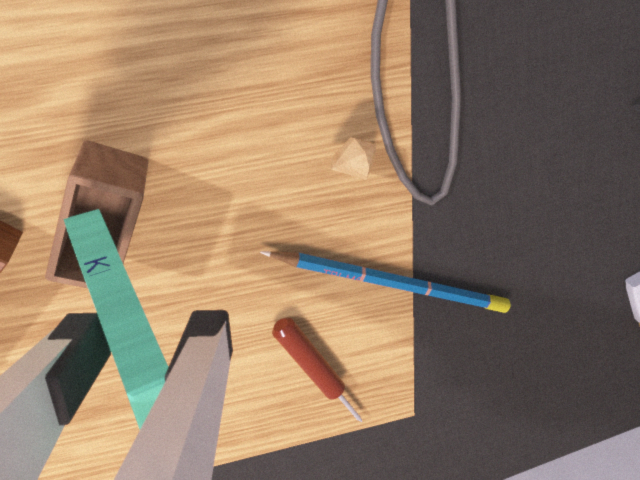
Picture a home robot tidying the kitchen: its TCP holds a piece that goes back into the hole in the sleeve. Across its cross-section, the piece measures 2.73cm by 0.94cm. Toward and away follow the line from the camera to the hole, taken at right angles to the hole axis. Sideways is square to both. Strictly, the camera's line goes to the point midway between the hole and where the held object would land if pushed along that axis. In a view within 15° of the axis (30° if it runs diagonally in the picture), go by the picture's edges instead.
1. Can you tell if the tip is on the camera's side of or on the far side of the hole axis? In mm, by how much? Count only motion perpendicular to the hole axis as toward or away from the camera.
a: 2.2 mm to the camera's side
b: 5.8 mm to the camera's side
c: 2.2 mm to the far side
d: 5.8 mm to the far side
b

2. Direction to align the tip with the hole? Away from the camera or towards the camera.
Away
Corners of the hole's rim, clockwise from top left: [75, 183], [134, 199], [108, 287], [53, 276]

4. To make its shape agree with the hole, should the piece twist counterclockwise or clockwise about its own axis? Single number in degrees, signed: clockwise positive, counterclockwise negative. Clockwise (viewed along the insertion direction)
+25

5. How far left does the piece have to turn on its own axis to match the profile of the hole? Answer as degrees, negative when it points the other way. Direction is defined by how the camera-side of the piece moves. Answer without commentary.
-25

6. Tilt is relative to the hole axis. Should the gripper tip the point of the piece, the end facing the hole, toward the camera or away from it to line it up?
Away from it

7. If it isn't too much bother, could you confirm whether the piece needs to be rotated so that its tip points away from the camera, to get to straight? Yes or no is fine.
Yes
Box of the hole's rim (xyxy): [53, 183, 134, 287]
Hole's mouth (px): [93, 238]
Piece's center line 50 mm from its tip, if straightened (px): [59, 369]

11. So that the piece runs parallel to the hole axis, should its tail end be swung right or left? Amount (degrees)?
Left, 22 degrees
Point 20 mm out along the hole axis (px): [83, 274]
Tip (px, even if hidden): [91, 247]
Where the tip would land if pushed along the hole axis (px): [98, 223]
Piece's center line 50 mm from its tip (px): [144, 378]

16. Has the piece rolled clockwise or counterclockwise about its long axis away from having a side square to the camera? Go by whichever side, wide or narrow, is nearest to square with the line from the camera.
Clockwise
